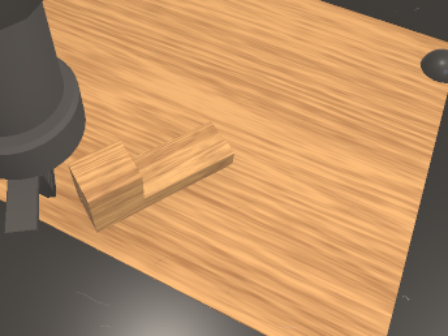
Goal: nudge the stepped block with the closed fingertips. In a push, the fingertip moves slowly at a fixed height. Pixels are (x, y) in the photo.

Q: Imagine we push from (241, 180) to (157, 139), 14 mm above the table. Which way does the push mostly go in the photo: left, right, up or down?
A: left

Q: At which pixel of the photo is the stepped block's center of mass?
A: (138, 176)

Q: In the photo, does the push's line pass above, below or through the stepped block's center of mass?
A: Above it

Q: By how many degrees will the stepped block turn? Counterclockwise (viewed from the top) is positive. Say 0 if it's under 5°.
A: 42
